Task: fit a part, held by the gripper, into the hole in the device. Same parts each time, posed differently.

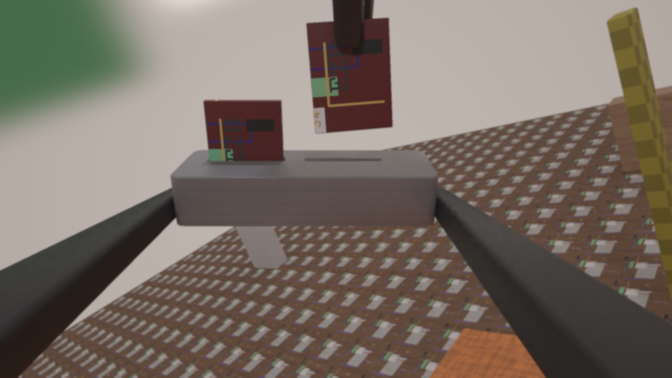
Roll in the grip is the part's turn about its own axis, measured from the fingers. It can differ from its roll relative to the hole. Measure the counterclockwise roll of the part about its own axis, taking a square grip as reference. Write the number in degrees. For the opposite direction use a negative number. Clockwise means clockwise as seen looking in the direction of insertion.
+23
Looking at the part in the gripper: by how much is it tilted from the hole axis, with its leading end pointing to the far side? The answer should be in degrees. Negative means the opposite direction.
-5
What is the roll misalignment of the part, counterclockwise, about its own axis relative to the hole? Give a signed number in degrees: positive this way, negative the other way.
+6
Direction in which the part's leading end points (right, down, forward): [0.07, 0.96, 0.28]

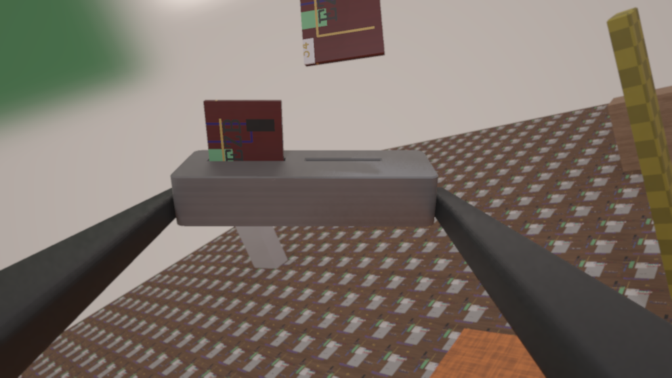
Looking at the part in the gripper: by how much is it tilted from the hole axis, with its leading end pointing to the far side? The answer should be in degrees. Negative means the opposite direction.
-29
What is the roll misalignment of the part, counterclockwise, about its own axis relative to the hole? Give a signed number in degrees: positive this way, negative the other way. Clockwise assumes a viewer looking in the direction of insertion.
-10
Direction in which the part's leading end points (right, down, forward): [0.07, 0.99, -0.13]
